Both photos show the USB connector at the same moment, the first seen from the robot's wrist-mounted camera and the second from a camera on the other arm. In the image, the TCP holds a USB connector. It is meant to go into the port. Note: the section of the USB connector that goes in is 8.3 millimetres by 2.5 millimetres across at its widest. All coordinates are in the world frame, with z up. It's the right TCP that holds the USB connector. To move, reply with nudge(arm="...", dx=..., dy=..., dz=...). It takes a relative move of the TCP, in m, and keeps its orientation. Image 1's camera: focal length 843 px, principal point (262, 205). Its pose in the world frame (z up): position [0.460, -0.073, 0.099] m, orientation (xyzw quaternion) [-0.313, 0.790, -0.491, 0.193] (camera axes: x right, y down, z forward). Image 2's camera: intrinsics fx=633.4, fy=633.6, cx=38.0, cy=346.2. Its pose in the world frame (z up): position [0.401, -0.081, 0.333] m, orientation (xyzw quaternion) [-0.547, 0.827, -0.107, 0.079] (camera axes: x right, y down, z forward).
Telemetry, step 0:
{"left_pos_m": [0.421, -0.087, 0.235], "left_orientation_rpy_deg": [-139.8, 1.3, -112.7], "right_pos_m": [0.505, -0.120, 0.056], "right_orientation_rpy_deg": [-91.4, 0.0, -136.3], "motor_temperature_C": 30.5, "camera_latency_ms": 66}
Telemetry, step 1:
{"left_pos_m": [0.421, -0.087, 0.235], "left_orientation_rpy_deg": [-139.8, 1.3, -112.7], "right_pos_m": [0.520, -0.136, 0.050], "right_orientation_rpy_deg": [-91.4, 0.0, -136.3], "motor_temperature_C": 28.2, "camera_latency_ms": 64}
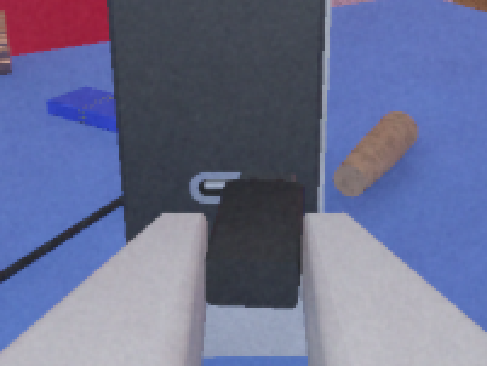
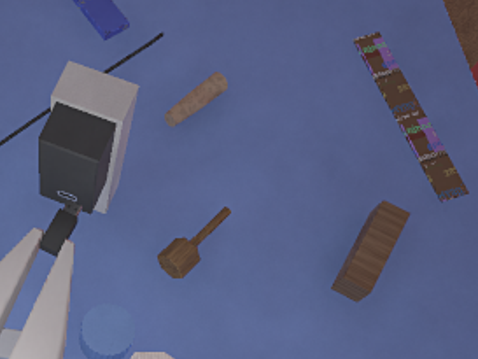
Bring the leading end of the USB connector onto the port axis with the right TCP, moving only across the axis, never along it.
nudge(arm="right", dx=0.004, dy=0.004, dz=-0.003)
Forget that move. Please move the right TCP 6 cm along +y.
nudge(arm="right", dx=0.000, dy=0.060, dz=0.000)
